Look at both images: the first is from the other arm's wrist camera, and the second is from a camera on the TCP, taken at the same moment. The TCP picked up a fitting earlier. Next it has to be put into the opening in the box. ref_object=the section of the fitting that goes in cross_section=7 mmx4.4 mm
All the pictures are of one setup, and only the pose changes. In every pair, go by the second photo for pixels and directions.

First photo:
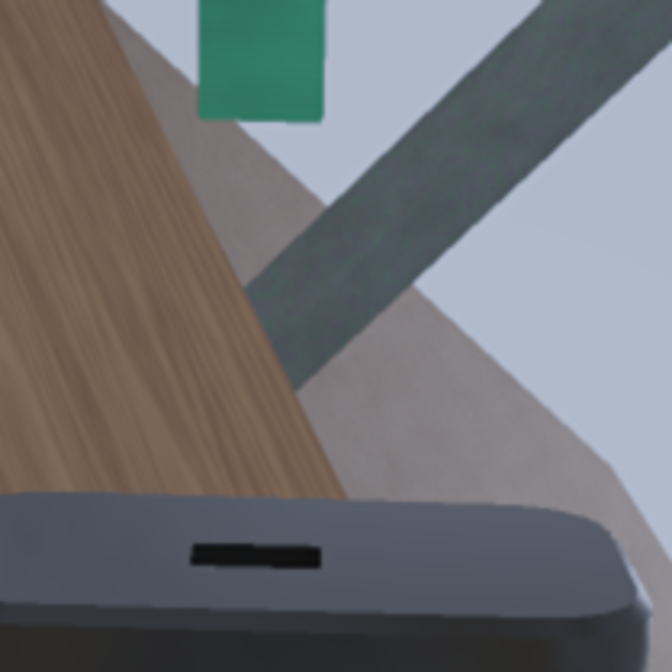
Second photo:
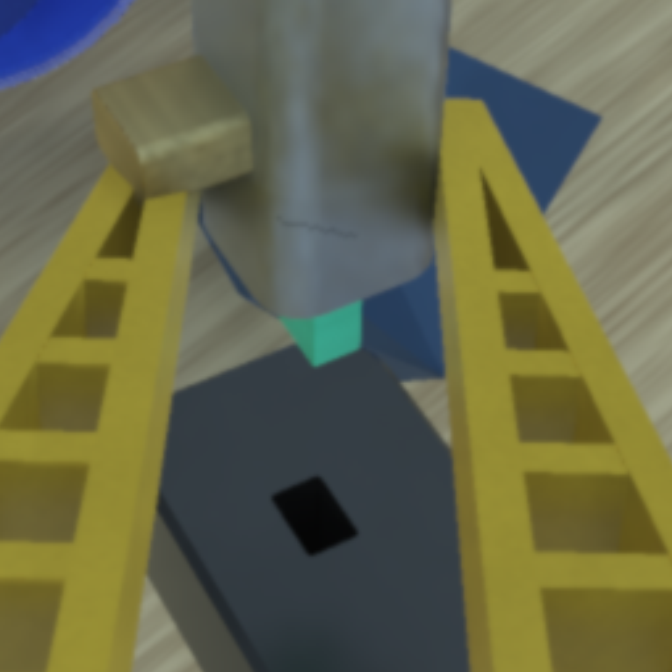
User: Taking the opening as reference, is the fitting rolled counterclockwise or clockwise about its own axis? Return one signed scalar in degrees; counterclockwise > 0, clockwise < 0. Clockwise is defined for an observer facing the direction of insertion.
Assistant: 0

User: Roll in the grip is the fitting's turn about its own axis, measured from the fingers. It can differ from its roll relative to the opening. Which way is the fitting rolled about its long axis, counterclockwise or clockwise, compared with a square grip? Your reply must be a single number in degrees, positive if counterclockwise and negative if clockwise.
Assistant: 30

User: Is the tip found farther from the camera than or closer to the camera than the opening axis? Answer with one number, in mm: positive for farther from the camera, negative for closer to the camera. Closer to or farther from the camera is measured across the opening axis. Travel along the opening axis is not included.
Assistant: 0.2

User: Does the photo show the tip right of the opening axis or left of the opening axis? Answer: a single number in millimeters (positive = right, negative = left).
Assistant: -0.1
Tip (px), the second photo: x=316, y=331
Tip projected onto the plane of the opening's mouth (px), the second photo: x=313, y=513

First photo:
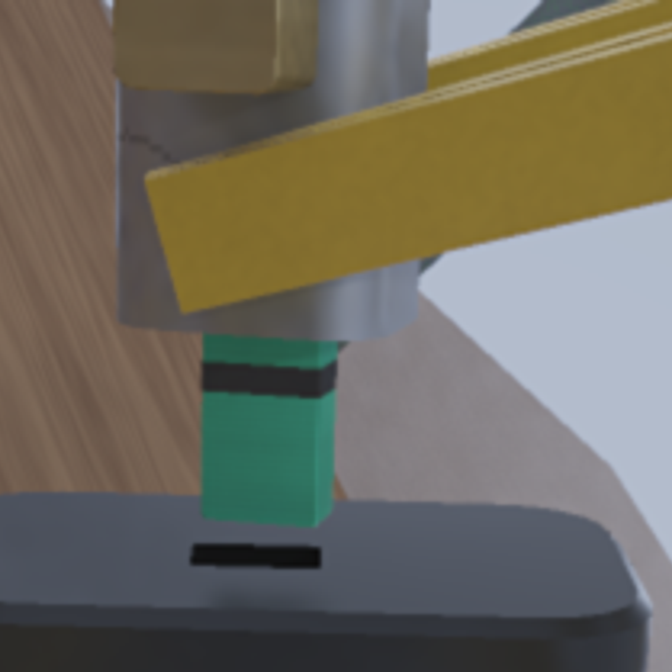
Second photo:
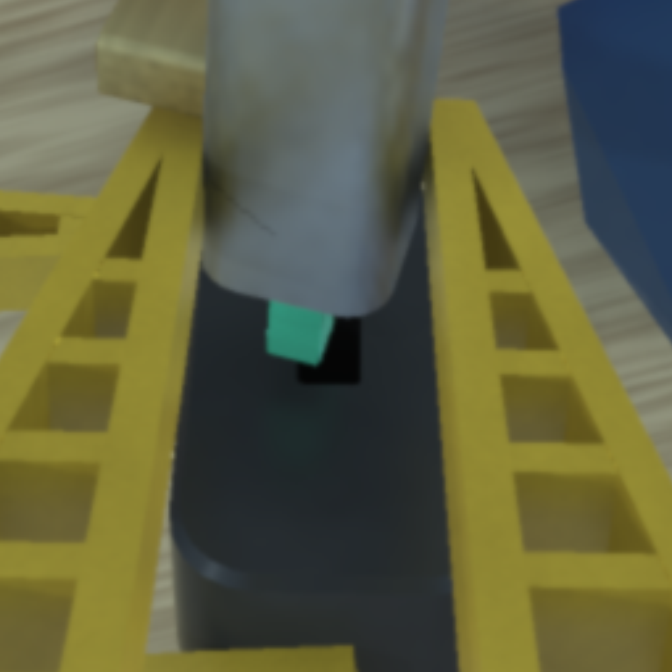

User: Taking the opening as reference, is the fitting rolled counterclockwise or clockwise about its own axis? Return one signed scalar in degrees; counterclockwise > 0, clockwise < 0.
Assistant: -14

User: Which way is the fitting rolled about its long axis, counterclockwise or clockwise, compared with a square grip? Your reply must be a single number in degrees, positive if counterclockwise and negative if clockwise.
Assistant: -14

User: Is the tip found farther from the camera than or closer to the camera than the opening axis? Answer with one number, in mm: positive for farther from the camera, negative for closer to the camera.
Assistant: -0.6

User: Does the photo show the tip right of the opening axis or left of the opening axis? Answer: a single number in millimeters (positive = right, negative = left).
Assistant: -2.2
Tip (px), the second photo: x=303, y=329
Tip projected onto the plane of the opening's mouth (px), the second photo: x=303, y=353
